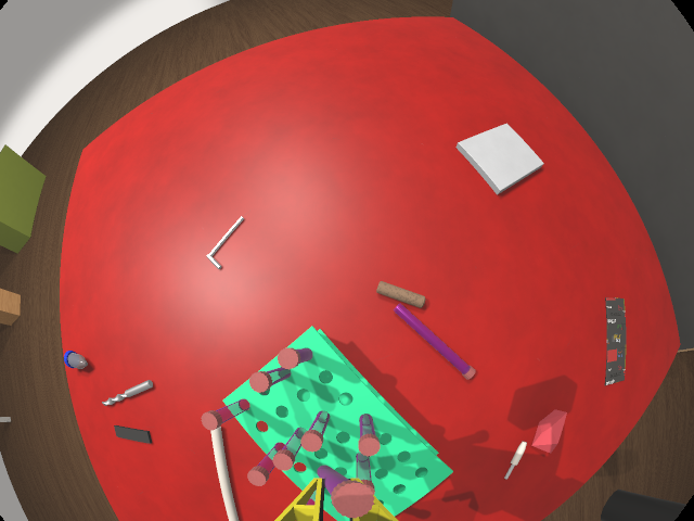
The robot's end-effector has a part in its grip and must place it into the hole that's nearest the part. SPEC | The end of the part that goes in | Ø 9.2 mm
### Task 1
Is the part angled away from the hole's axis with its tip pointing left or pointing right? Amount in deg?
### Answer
Left, 5 degrees
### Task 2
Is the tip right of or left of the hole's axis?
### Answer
Right
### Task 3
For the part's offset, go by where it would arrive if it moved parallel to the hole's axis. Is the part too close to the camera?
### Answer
Yes.
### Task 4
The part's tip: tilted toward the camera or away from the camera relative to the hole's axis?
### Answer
Away
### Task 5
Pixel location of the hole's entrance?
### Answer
(321, 453)
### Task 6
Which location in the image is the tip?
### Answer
(324, 471)
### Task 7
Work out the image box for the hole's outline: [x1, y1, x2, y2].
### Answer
[314, 447, 327, 459]
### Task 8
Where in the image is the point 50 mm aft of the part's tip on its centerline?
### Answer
(334, 481)
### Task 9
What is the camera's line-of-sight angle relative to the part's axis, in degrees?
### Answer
7 degrees
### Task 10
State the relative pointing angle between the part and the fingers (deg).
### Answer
41 degrees
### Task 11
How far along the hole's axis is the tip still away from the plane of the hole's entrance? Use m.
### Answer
0.0359 m
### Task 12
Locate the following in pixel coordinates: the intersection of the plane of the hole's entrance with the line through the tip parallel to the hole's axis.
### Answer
(330, 450)
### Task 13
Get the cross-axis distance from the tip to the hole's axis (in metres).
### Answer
0.0074 m
